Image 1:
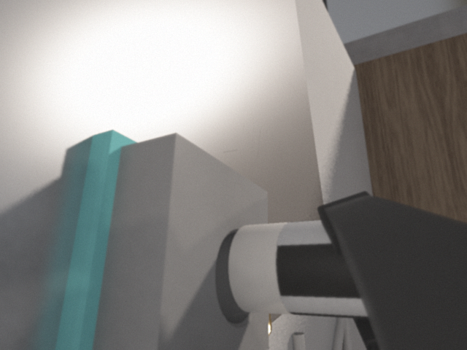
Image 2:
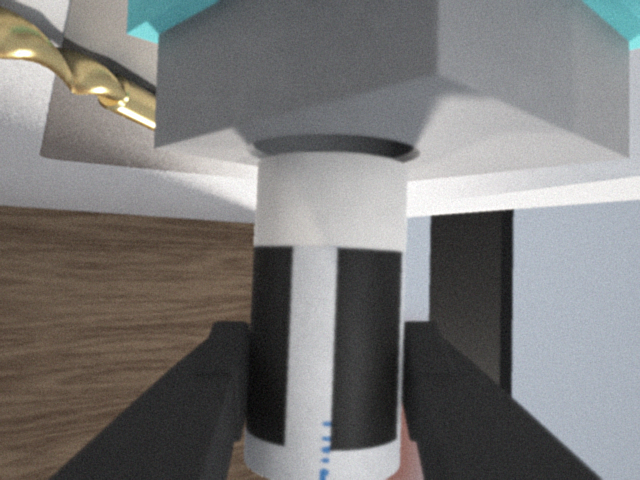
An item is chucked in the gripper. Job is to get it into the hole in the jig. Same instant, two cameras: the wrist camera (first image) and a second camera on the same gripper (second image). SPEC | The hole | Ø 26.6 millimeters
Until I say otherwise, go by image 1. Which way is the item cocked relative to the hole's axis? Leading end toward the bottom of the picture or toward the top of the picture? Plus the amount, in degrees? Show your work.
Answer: Leading end at (248, 267)
20 mm back along its center line: (311, 266)
If it were straight, that would be at (311, 265)
The difference has a component of 1.5 px toward the bottom of the picture
At about 3.64 px/mm, that's 1.5 / 3.64 = 0.4 mm
Its rear end leans asin(0.4 / 20) = 1° that way, so its leading end points toward the top of the picture
So: 1° up
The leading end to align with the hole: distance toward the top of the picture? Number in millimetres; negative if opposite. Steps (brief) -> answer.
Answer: Leading end at (248, 267), hole at (240, 276)
Gap along the axis ≈ 1.3 mm
Pushed straight in, it lands at (245, 267)
Its miss has a component of 9.0 px toward the top of the picture
Scale that way ≈ 3.36 px/mm
Offset = 9.0 / 3.36 = 2.7 mm
So: -2.7
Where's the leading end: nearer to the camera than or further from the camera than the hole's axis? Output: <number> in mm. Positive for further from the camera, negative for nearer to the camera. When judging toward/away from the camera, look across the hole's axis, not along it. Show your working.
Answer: Image 1: leading end at (248, 267), hole at (240, 276)
Image 2: leading end at (332, 165), hole at (333, 153)
Let g be the gap along the axis, d the offset away from image 1's camera, and s the offset downward in image 1
s ≈ -2.7 mm
In image 1 it looks 2.6 mm out along the axis: 0.88 g + 0.48 d + 0.01 s = 2.6
In image 2 it looks 0.0 mm across the axis (right is positive): -0.64 d - 0.77 s = 0.0
Solving: g = 1.2 mm, d = 3.2 mm
So: 3.2
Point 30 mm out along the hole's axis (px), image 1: (340, 274)
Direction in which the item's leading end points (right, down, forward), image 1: [-0.87, 0.13, 0.48]
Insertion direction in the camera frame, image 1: [-0.87, 0.15, 0.47]
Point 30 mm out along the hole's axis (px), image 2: (328, 335)
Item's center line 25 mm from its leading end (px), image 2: (327, 310)
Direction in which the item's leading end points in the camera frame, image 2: [0.04, -1.00, 0.06]
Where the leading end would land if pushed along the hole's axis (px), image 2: (333, 158)
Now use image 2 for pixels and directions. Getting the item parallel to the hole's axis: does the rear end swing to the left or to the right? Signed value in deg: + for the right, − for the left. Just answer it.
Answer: 1
